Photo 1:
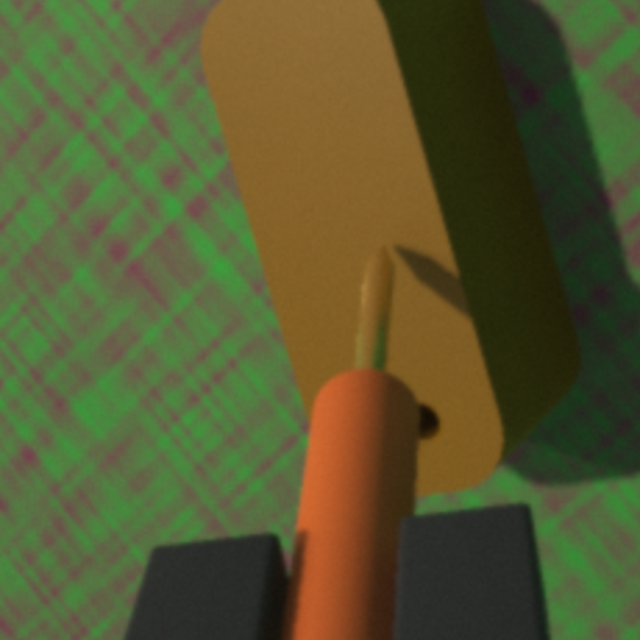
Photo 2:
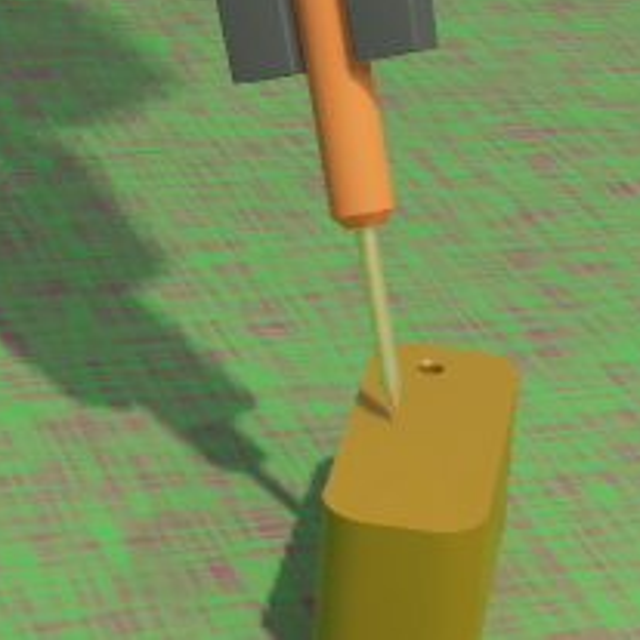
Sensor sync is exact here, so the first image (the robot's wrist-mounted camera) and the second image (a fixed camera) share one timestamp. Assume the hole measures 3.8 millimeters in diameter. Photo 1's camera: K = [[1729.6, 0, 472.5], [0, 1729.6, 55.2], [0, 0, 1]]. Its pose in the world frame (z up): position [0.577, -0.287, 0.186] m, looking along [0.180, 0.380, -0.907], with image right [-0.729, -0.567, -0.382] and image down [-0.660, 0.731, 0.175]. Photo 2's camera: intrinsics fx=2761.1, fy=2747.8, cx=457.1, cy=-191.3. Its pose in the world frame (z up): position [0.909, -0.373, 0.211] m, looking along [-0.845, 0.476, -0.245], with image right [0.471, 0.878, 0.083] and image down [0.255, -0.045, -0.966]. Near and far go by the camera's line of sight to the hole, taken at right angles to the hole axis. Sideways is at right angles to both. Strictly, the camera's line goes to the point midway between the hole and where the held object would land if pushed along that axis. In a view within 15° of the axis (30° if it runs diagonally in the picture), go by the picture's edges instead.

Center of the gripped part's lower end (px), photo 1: (382, 246)
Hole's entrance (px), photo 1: (421, 424)
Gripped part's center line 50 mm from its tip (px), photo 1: (350, 589)
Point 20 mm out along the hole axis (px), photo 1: (332, 503)
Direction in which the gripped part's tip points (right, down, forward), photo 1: [0.00, -0.41, 0.91]
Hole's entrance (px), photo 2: (429, 366)
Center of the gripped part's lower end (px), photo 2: (396, 413)
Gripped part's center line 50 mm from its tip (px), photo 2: (336, 59)
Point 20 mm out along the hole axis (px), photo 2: (441, 240)
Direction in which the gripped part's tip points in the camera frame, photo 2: [0.17, 0.98, -0.12]
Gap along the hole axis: 1.6 mm
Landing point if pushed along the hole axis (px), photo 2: (395, 423)
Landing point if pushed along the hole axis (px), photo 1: (389, 242)
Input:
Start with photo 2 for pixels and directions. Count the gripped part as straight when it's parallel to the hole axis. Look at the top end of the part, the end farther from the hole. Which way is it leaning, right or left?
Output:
Left
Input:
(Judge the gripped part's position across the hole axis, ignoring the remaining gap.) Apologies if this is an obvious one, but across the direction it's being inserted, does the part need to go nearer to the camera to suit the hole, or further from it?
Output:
further
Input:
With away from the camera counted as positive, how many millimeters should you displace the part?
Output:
18.9 mm
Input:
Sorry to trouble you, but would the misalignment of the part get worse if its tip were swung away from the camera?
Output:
No
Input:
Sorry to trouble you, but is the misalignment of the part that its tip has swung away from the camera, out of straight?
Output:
No
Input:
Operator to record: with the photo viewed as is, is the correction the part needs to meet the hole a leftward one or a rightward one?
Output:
Rightward
